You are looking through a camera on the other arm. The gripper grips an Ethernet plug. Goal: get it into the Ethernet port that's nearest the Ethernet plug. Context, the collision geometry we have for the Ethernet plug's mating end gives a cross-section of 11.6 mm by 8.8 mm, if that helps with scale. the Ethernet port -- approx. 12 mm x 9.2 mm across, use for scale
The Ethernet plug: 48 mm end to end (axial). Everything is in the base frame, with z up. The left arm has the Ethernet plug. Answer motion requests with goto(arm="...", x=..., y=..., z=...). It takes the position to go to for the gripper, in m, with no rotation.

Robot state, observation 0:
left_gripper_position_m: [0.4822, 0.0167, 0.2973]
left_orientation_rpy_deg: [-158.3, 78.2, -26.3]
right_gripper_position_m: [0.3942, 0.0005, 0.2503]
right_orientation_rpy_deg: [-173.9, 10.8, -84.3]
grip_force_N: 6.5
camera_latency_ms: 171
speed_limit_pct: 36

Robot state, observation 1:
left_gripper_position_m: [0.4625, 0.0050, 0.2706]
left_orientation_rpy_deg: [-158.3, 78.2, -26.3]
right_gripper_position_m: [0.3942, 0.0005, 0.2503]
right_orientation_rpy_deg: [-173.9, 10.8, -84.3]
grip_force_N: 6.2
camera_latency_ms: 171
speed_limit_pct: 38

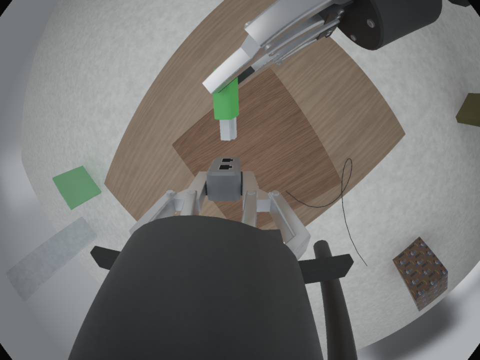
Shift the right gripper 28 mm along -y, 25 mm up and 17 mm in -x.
goto(arm="right", x=0.3772, y=-0.0275, z=0.2753)
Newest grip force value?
6.2 N
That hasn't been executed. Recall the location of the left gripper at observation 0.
[0.4822, 0.0167, 0.2973]
